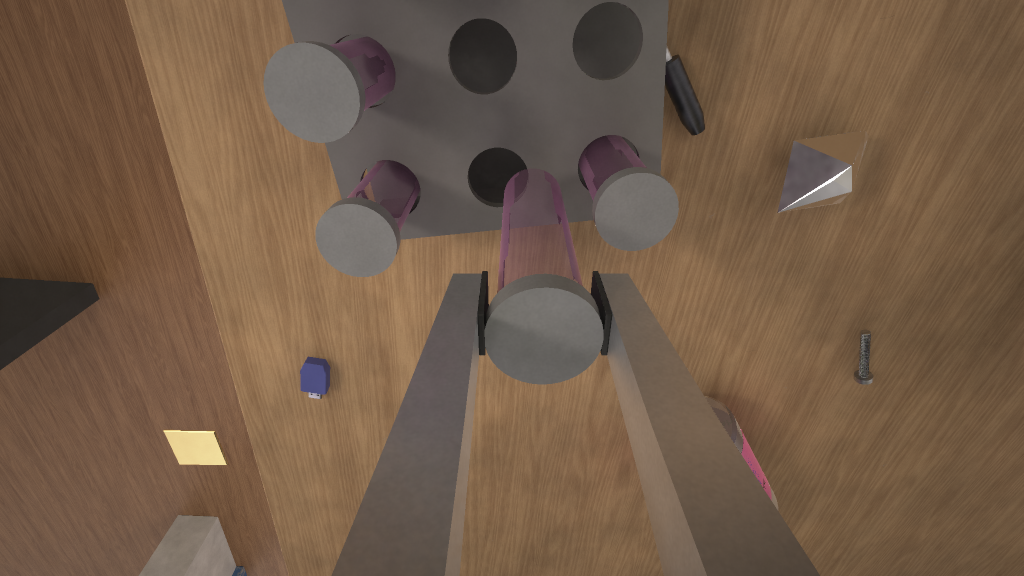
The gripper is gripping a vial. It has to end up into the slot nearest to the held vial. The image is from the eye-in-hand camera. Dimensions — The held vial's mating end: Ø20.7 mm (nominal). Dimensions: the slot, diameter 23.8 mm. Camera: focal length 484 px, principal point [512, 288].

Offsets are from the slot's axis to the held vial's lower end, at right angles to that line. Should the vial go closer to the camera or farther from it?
Closer

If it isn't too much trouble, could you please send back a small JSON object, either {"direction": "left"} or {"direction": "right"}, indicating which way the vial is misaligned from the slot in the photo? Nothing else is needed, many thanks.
{"direction": "right"}

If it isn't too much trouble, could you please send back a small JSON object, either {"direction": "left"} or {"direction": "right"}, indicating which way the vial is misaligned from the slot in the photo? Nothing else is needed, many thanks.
{"direction": "right"}
